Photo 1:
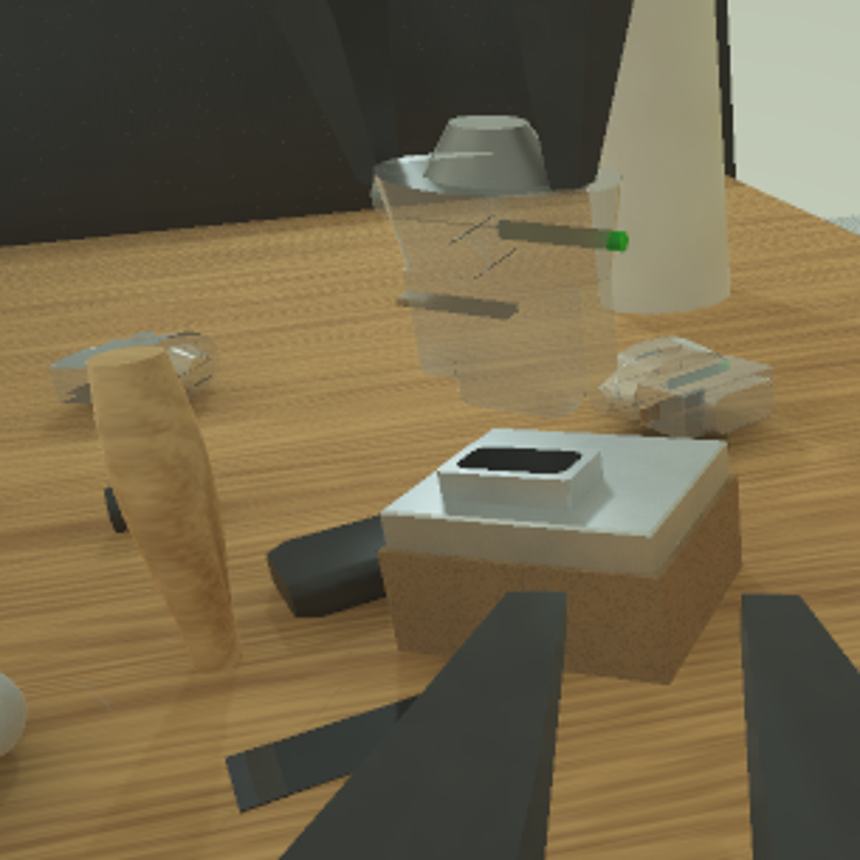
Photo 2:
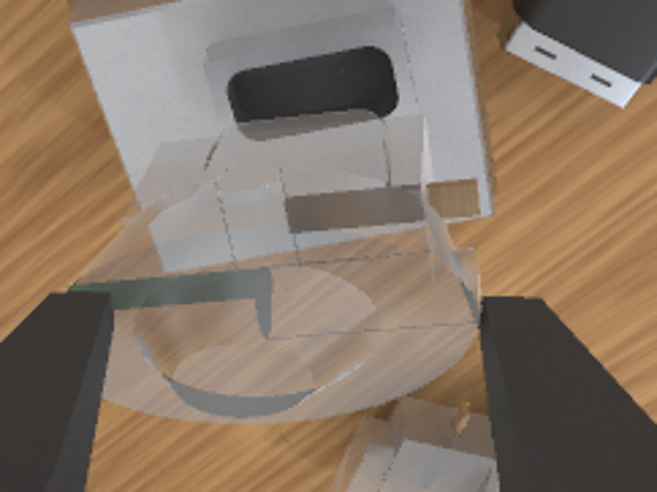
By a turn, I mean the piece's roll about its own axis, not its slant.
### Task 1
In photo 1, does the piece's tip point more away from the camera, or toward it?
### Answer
Away
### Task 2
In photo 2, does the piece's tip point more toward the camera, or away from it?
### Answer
Away
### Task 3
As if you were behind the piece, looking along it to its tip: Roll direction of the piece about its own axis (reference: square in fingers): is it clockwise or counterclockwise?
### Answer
Counterclockwise
